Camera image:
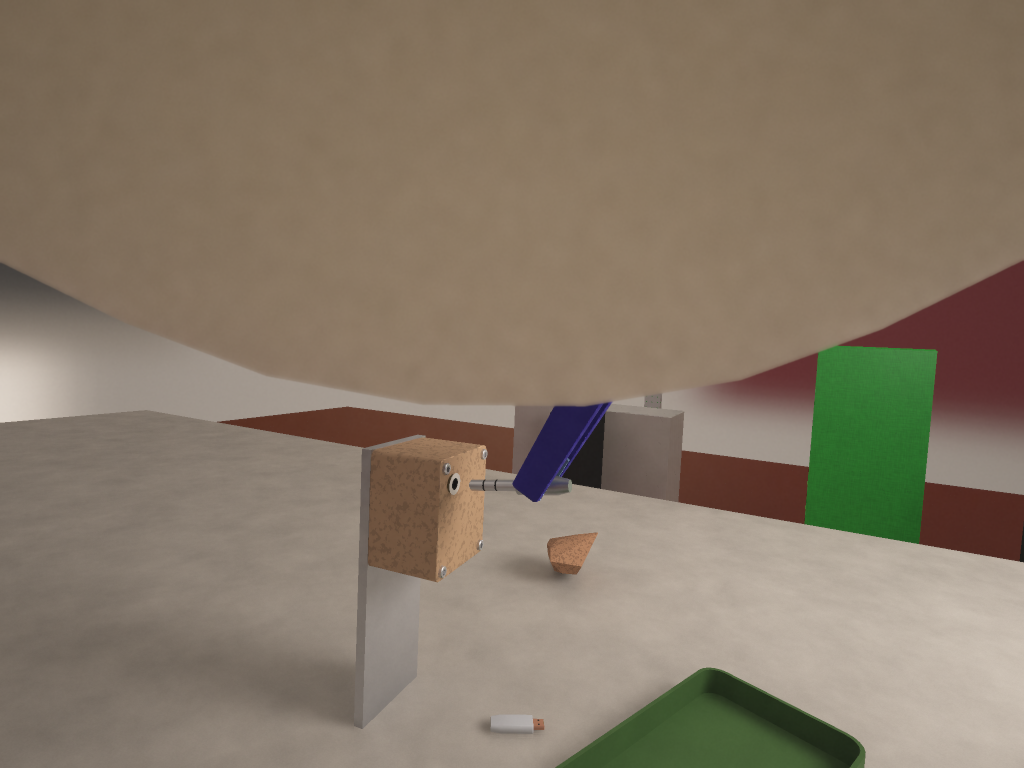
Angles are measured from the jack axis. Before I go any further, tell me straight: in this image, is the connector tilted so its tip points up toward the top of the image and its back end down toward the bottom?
No
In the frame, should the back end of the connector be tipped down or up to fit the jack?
down
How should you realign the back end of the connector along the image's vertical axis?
Tilt it down
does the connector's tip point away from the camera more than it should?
yes
